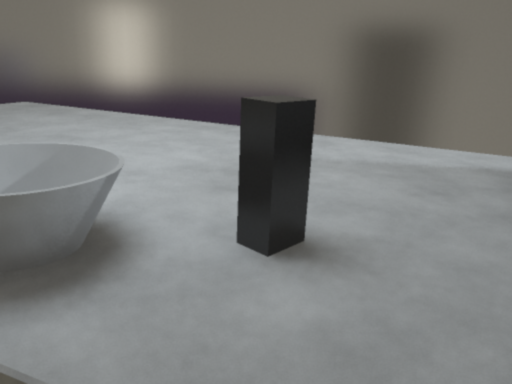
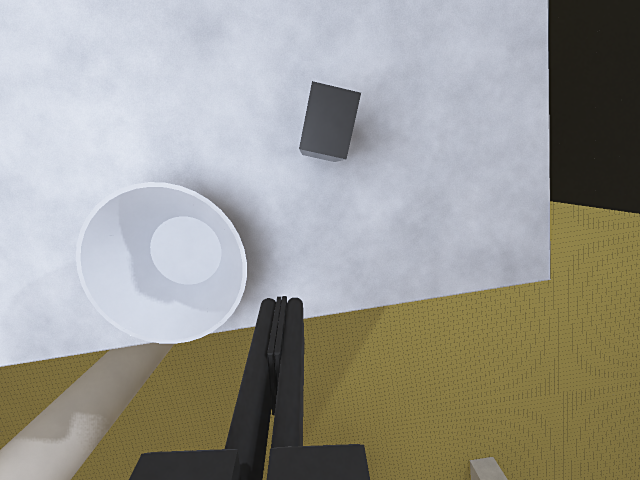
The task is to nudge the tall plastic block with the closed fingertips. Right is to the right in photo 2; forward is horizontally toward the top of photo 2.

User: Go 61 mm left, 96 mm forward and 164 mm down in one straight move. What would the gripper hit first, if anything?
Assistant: Nothing
